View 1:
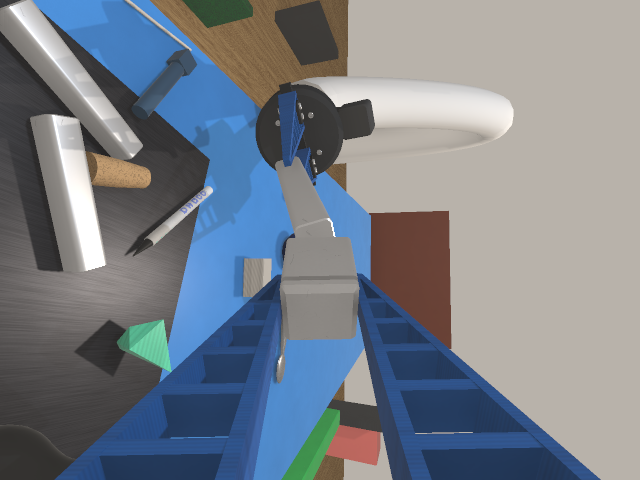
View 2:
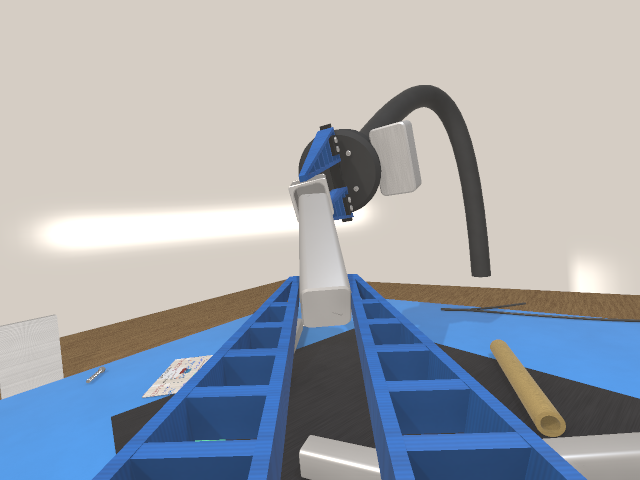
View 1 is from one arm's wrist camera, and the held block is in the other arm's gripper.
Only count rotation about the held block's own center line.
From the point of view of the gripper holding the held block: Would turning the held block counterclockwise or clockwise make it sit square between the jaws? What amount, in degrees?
clockwise, 1°

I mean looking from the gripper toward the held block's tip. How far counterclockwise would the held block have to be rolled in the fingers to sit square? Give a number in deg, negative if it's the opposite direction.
-1

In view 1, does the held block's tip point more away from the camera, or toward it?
toward
